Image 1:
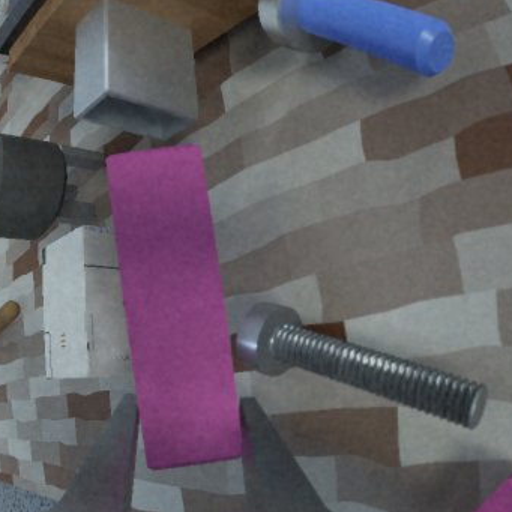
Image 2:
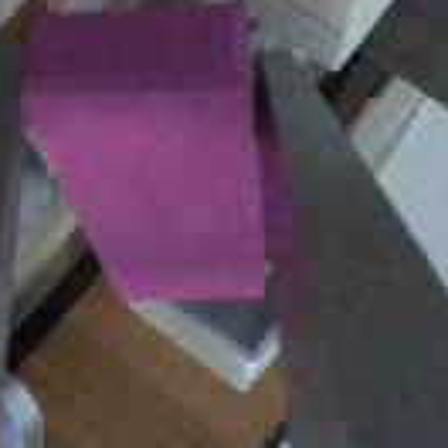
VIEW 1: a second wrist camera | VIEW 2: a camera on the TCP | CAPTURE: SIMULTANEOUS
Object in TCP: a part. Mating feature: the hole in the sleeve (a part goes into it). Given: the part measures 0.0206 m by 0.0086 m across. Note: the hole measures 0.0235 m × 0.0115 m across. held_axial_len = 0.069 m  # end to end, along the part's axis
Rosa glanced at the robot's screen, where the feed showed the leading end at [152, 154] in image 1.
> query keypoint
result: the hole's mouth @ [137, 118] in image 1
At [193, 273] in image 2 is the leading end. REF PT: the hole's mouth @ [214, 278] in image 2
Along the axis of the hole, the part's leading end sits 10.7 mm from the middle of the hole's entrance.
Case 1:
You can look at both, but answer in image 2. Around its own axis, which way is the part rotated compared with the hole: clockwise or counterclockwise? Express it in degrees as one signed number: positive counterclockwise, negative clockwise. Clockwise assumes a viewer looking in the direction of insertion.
39
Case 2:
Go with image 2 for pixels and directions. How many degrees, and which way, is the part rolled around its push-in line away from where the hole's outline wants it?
39° counterclockwise.
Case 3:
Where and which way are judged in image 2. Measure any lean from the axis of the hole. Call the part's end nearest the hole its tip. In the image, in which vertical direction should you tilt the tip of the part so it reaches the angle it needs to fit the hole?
Up
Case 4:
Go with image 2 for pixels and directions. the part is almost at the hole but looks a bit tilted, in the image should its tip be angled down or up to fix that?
its tip should be angled up.
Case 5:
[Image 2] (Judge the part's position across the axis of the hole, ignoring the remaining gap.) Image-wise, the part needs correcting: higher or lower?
Higher
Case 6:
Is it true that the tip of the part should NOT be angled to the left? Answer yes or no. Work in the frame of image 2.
no
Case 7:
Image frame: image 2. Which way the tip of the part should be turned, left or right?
It should be turned to the left.
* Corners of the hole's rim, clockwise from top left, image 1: [81, 117], [107, 95], [191, 121], [162, 138]
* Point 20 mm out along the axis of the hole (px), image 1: [140, 195]
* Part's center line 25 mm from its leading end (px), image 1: [167, 260]
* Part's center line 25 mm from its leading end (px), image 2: [177, 214]
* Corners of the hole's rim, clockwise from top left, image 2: [177, 206], [297, 295], [251, 353], [130, 261]
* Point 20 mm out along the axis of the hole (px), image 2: [217, 243]
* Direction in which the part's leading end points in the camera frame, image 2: [0.15, 0.52, 0.84]
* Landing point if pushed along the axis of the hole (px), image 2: [192, 290]
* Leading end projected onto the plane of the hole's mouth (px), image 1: [151, 114]
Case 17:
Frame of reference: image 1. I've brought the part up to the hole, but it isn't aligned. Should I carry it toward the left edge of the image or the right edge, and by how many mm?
The left edge, 3 mm
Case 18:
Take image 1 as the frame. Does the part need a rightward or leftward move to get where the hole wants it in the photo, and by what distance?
Leftward, 3 mm
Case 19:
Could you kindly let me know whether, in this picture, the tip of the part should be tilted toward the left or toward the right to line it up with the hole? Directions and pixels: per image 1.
The tip should be tilted toward the right.
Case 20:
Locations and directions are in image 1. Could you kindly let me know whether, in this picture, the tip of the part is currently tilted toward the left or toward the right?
The tip is tilted toward the left.
